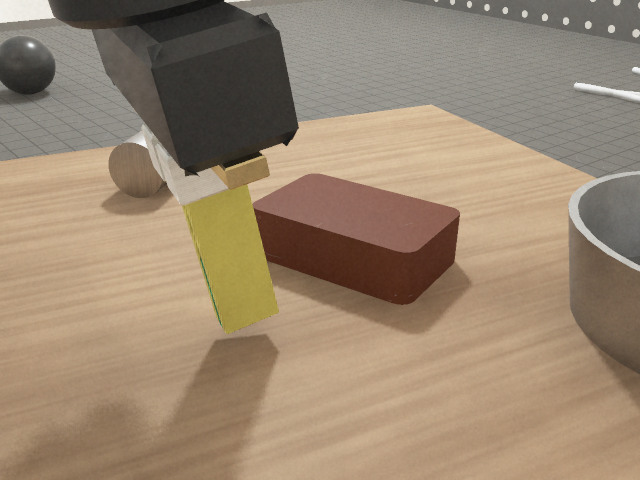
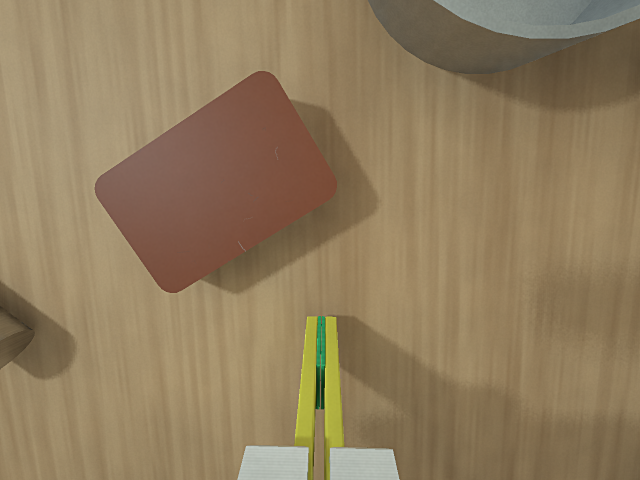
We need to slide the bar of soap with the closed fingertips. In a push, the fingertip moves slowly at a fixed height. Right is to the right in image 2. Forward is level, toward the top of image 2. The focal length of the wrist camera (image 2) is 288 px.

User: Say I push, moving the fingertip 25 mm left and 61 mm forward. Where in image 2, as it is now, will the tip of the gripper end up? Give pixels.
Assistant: (260, 196)

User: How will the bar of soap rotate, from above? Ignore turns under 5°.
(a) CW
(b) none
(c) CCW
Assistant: c
